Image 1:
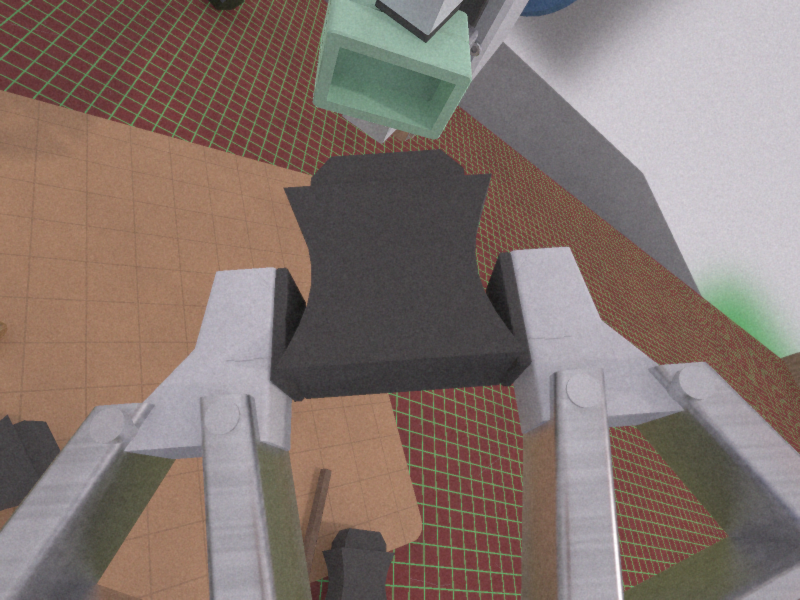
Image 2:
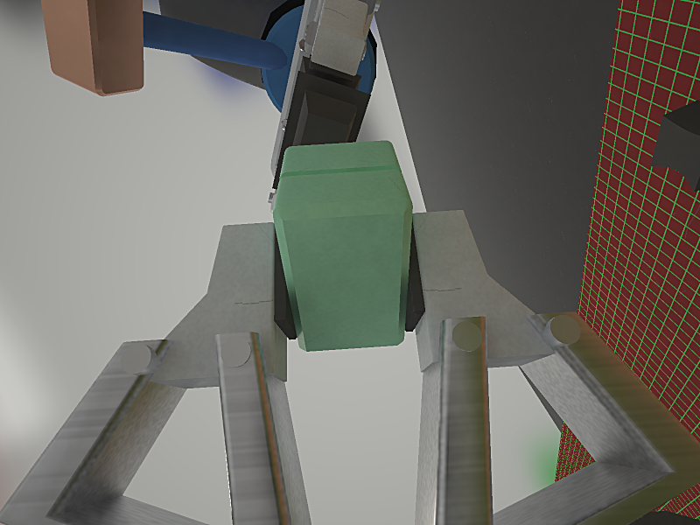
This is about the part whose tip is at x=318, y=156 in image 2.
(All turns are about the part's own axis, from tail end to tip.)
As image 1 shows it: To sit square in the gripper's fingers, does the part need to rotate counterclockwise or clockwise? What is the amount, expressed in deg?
0°
